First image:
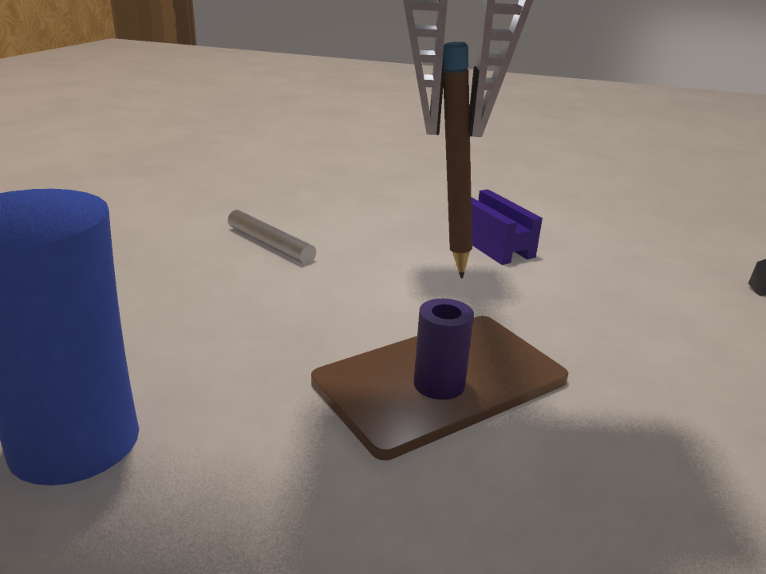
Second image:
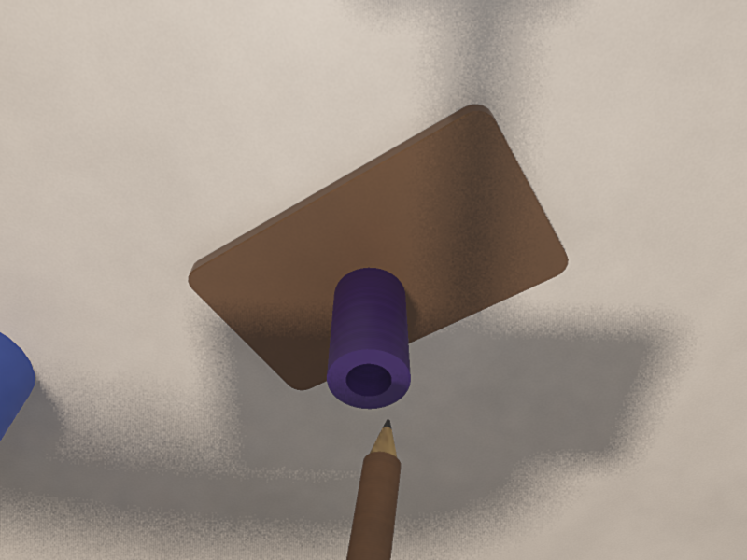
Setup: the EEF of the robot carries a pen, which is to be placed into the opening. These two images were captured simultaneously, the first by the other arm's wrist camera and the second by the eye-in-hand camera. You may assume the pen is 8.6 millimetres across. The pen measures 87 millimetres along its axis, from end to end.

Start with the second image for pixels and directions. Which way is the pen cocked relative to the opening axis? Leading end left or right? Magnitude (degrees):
right, 7°

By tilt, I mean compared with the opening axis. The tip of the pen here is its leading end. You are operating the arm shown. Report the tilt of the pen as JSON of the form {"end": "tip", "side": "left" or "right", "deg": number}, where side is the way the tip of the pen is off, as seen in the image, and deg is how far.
{"end": "tip", "side": "right", "deg": 7}

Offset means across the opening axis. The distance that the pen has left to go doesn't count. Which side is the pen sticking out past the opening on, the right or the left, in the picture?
right

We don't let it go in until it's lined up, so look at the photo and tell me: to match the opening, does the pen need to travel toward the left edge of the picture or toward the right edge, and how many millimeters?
Toward the left edge, 5 mm

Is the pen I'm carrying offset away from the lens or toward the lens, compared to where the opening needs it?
It's offset toward the lens.

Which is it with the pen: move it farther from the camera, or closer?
Move it farther from the camera, 1 mm.
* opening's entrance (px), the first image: (446, 311)
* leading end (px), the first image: (461, 278)
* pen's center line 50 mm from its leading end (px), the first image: (458, 153)
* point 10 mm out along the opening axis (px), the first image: (448, 289)
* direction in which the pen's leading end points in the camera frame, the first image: [0.08, 0.88, 0.46]
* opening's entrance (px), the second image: (368, 380)
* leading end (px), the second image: (388, 420)
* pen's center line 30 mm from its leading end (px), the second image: (372, 533)
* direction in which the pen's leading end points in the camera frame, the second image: [0.13, -0.58, 0.80]
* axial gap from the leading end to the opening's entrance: 0.015 m
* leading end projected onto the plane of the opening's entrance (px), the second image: (387, 376)
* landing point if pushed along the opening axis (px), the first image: (458, 310)

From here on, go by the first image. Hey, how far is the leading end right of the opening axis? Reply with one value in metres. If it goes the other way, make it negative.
+0.005
